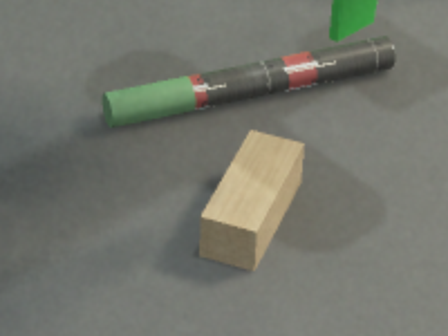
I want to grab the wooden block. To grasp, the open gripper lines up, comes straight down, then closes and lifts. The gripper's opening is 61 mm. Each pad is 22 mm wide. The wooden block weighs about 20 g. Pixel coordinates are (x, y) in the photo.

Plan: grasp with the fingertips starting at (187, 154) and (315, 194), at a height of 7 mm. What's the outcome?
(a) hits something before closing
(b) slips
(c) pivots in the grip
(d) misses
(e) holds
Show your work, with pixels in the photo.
Way in: clear.
The fingers overlap it by 15 mm from their tips.
Width at the pads: 27 mm
Once gripped, the pads press on it head-on.
Weight: about 20 g
Center of mass: (252, 199), 20 mm horizontally from the middle of where it's gripped
The pads can hold that.
Answer: e
